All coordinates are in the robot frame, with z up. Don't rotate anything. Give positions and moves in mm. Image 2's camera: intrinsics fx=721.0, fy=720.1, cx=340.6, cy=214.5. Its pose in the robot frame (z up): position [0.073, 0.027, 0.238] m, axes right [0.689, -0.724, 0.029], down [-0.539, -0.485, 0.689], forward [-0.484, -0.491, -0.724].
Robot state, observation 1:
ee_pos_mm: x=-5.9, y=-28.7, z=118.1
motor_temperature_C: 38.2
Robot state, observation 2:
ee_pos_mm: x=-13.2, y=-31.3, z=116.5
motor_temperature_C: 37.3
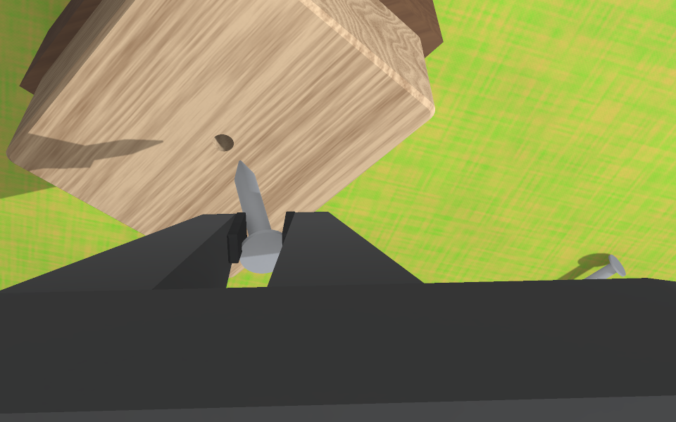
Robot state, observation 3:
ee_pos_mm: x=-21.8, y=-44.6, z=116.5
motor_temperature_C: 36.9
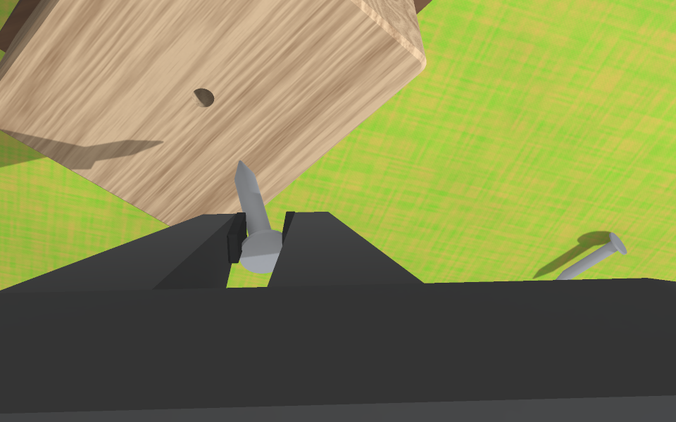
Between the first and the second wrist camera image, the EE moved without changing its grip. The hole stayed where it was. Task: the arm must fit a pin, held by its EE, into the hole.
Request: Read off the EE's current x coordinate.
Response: -21.8 mm
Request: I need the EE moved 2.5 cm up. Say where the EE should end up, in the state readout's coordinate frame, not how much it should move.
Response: x=-21.8, y=-44.6, z=141.5
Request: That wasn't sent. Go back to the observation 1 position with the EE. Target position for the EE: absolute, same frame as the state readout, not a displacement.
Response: x=-5.9, y=-28.7, z=118.1
